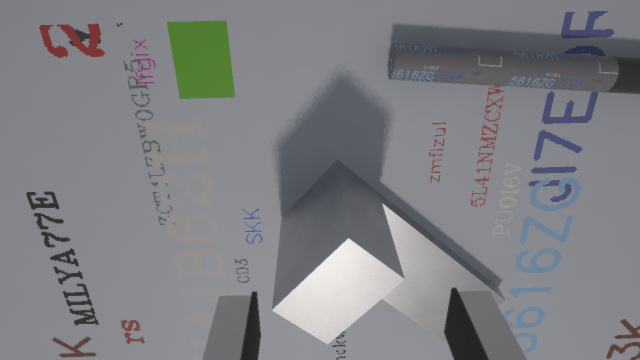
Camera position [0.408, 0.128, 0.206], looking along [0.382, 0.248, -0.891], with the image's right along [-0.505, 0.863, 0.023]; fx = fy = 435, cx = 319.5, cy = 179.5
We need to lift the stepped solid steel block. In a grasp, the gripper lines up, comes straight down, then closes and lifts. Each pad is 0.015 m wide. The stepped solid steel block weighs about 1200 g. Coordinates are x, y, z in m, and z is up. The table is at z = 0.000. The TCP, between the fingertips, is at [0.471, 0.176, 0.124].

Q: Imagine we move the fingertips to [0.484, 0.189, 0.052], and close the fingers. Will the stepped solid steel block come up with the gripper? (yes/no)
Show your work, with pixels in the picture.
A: Open fingertips: [290, 219] and [403, 217]
Their height above the table: 0.052 m
Way in: clear.
The fingers overlap it by 0.019 m from their tips.
They meet a corner or a slope.
That's too steep for friction to hold.
Answer: no

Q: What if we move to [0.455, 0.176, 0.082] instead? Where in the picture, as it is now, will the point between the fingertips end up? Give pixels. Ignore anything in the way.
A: [368, 184]

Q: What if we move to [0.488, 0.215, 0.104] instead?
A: [419, 344]

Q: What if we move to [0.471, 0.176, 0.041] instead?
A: [335, 168]

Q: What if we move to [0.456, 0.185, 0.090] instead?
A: [393, 211]

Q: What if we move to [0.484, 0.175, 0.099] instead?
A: [319, 278]

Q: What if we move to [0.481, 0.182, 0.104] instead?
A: [346, 291]

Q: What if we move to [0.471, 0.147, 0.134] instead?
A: [242, 293]

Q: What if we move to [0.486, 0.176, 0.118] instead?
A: [322, 331]
